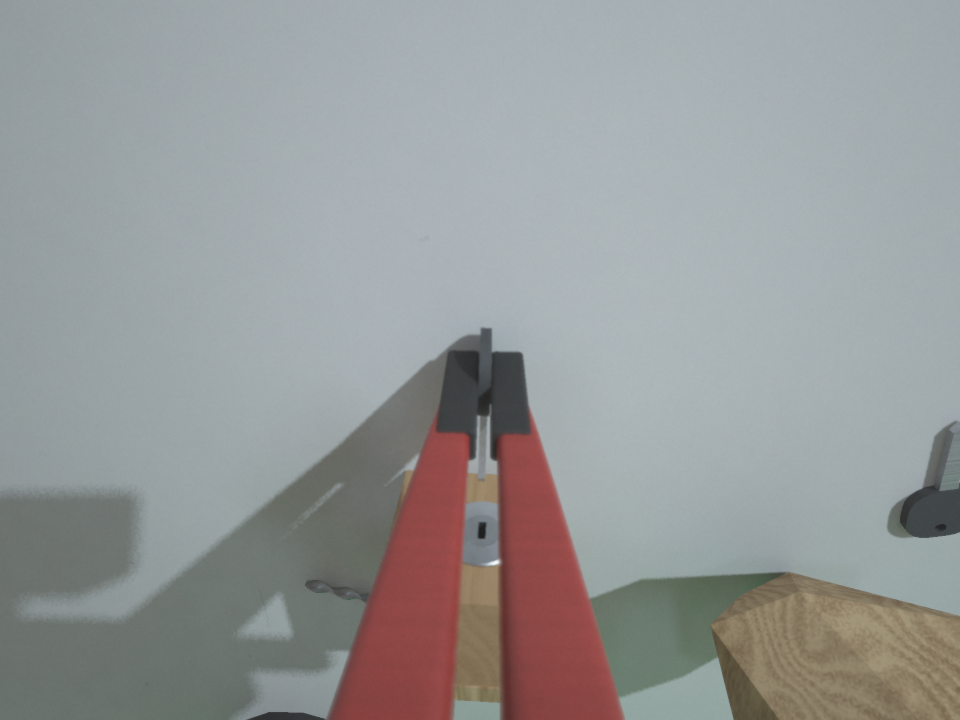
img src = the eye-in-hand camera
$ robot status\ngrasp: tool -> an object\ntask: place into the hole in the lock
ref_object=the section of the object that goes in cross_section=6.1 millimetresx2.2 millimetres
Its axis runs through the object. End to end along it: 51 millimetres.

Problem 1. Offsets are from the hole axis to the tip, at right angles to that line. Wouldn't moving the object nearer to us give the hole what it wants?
Yes
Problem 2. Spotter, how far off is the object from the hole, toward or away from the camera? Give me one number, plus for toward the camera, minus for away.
-13 mm
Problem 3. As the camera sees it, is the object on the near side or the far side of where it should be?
the far side
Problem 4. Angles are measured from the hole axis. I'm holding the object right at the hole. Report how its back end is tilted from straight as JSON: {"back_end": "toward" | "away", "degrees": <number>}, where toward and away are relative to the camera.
{"back_end": "away", "degrees": 3}
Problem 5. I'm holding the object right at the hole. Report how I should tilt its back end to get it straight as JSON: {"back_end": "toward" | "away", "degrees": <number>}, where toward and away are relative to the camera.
{"back_end": "toward", "degrees": 3}
